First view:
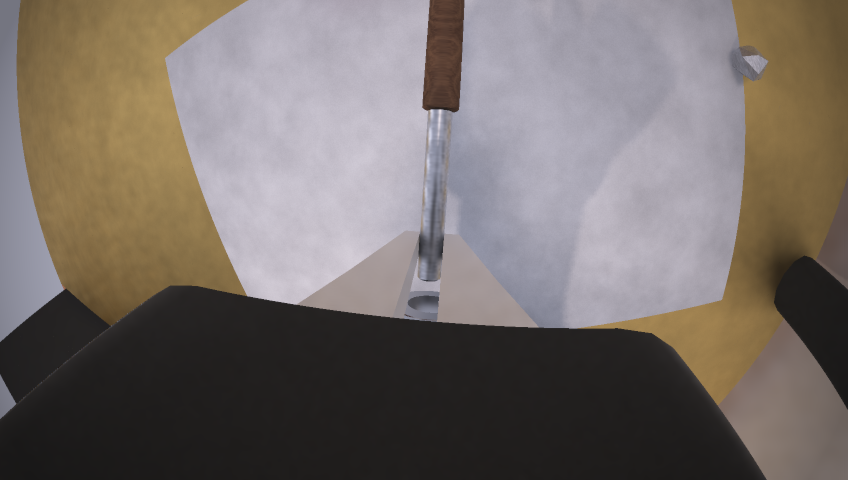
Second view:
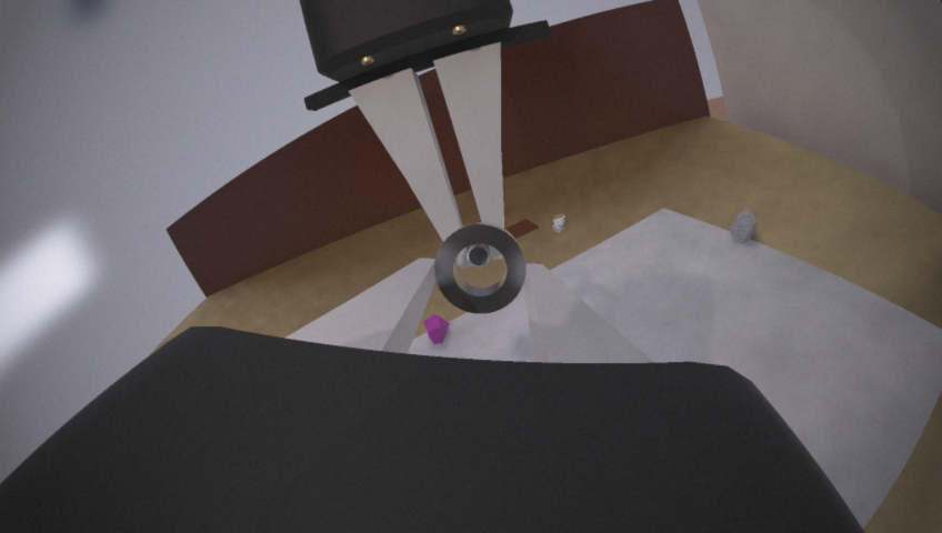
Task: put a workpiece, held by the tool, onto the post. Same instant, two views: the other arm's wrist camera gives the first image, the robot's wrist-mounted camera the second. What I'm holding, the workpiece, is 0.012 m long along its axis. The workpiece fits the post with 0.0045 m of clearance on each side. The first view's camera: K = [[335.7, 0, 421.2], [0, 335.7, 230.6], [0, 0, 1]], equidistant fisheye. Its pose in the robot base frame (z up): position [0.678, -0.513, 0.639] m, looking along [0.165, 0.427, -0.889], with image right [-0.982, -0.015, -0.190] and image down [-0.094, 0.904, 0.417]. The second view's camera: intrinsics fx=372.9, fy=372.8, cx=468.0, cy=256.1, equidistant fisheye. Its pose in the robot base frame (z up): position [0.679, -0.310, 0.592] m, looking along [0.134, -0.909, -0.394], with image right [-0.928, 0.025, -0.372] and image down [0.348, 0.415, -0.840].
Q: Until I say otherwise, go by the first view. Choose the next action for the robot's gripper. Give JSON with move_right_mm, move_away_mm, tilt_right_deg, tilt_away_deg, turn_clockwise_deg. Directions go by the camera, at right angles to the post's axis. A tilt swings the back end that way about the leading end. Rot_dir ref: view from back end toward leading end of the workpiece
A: {"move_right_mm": -1.4, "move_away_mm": -1.2, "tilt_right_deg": 0, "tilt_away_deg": 0, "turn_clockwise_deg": 0}
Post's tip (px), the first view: (428, 278)
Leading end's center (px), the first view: (430, 303)
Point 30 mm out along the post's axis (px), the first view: (423, 347)
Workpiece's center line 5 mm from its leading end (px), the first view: (429, 315)
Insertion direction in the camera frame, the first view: [0.07, -0.98, -0.17]
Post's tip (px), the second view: (478, 256)
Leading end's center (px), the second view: (481, 263)
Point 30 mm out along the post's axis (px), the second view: (473, 273)
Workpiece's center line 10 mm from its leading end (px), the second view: (480, 269)
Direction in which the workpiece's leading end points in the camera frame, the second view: [0.08, -0.17, 0.98]
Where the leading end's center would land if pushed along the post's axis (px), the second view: (482, 258)
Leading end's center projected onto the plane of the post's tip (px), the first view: (432, 277)
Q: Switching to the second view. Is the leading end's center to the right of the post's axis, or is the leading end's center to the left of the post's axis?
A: Right
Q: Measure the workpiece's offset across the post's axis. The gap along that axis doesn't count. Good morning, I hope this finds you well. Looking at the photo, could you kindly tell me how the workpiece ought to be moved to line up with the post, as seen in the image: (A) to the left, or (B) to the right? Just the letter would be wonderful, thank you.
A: A
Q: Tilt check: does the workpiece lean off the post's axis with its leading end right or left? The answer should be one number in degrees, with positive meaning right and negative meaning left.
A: 0
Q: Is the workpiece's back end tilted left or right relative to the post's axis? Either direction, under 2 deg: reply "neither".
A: neither
